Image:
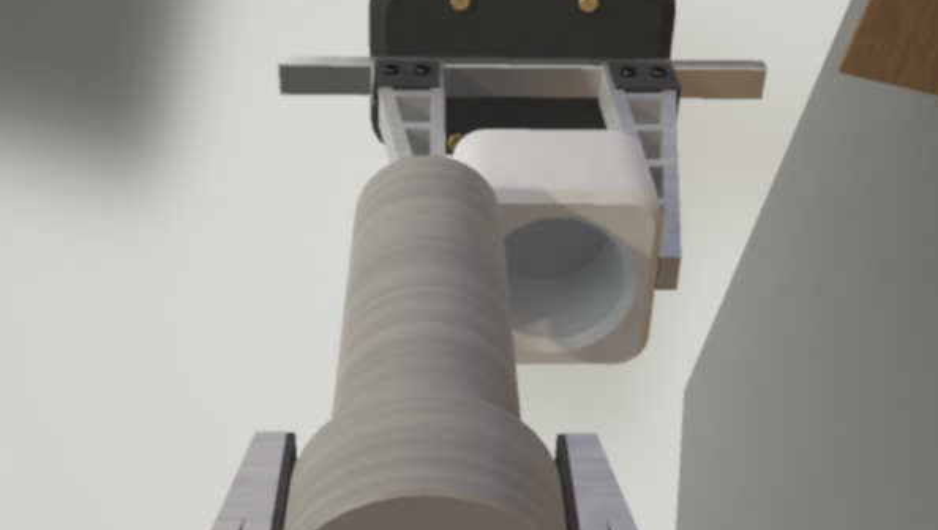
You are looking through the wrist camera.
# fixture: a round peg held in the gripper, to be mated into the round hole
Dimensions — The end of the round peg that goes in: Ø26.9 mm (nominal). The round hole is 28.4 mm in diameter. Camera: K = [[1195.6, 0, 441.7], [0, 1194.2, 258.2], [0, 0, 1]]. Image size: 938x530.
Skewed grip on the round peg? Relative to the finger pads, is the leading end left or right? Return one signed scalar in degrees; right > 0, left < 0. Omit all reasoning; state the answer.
0
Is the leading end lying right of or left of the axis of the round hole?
left
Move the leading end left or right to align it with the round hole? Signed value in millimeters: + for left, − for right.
-23
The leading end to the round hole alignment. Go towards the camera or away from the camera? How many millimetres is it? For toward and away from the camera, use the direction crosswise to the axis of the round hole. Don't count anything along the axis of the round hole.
away, 21 mm
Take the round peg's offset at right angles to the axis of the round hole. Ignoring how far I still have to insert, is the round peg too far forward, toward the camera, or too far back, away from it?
It's too far forward.
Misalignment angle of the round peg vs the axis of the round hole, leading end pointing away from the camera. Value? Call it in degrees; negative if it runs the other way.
0
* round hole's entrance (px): (554, 285)
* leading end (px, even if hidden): (427, 215)
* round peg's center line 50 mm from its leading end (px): (426, 380)
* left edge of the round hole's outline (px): (482, 291)
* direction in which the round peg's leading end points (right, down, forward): [-0.01, -0.52, 0.85]
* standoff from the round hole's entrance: 5 mm
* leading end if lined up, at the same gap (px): (557, 299)
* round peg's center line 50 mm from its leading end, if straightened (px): (426, 380)
